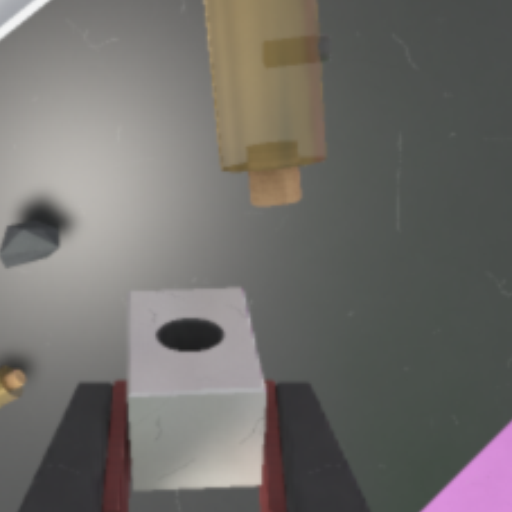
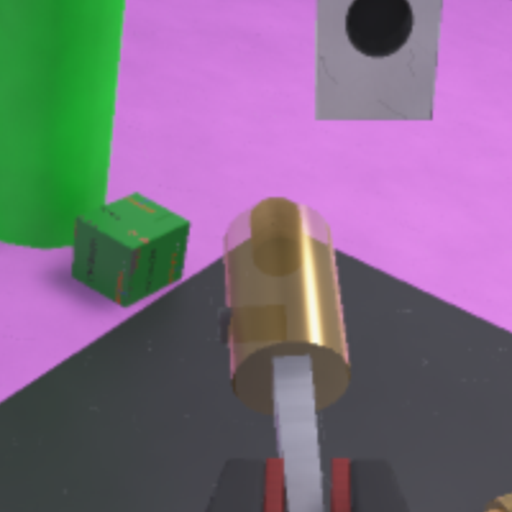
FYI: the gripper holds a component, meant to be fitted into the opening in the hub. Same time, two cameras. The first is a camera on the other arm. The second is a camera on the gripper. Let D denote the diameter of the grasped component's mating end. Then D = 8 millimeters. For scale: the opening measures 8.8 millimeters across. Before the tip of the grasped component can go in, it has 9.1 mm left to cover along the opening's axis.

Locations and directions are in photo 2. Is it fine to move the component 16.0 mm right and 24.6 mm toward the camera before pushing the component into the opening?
Not yet. Tilt the component's tail end 5° left and 15° toward the camera, pivoting on its leading end. Then make that move, and slide it straight in.
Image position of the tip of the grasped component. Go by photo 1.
(276, 201)
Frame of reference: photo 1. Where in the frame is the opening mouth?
(190, 334)
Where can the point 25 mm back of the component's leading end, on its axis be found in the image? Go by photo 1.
(262, 30)
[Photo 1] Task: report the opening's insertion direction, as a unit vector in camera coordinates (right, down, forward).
[0.01, 0.81, 0.59]
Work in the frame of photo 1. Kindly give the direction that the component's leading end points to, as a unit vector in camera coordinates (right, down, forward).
[0.11, 0.92, 0.37]
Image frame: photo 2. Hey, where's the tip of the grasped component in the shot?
(275, 215)
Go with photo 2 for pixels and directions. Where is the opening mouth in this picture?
(379, 22)
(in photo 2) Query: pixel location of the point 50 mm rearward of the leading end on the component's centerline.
(301, 487)
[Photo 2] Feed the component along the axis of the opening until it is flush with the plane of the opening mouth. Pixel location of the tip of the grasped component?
(276, 187)
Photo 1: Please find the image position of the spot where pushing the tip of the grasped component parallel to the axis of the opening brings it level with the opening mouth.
(273, 255)
